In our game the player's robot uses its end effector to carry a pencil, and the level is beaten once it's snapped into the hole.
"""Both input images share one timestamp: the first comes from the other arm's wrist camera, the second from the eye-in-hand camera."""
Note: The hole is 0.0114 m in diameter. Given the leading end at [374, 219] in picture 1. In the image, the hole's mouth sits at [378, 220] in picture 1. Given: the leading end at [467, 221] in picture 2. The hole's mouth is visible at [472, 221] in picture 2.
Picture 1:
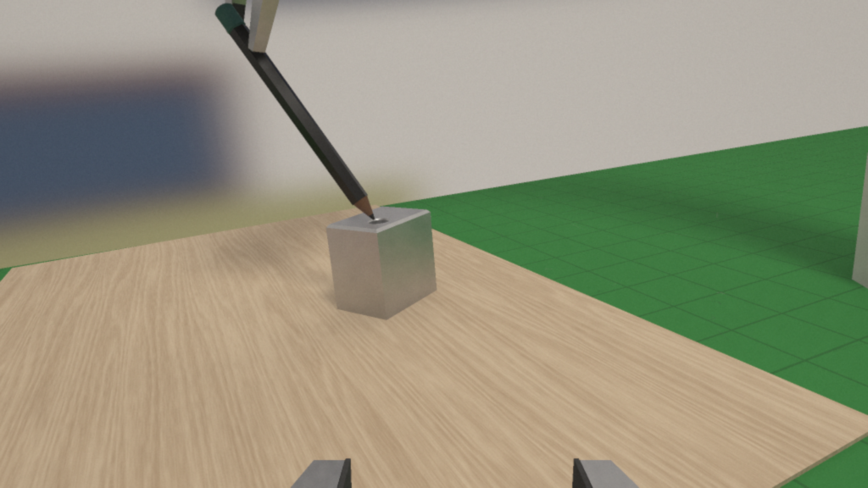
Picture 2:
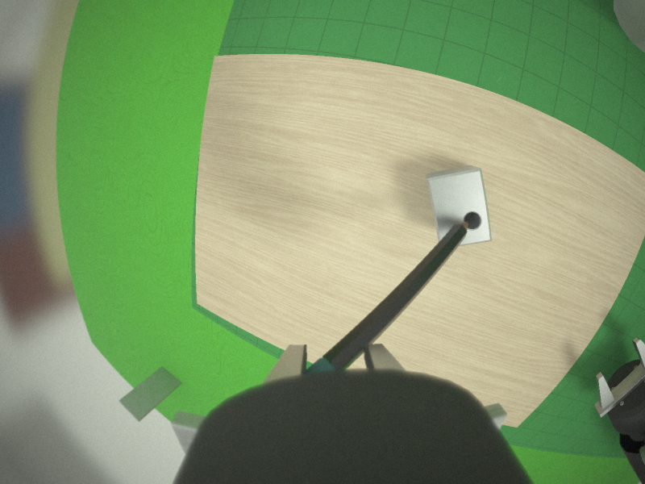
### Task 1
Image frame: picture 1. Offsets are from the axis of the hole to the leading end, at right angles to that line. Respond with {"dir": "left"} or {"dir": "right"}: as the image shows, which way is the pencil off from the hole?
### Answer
{"dir": "left"}

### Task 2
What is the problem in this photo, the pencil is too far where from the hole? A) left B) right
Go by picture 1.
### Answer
A

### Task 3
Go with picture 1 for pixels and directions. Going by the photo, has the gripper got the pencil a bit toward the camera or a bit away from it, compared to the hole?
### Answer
A bit away from the camera, 2.4 mm.

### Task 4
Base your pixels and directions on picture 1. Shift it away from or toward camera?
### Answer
Toward

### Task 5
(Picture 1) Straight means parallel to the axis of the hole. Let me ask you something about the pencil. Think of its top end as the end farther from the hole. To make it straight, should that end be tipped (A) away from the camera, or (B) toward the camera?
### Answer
B

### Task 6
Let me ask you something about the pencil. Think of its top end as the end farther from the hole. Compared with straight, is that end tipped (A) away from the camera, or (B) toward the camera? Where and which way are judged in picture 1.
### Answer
A

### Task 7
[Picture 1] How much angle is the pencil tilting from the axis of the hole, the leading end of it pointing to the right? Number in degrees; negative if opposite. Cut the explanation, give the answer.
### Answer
+29
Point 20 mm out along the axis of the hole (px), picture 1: [374, 185]
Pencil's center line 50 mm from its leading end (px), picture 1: [321, 145]
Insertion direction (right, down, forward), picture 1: [0.08, 0.96, 0.28]
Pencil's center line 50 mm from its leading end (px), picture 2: [432, 263]
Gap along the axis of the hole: 0.4 mm
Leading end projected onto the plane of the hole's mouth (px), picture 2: [467, 221]
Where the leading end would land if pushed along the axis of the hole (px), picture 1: [374, 220]
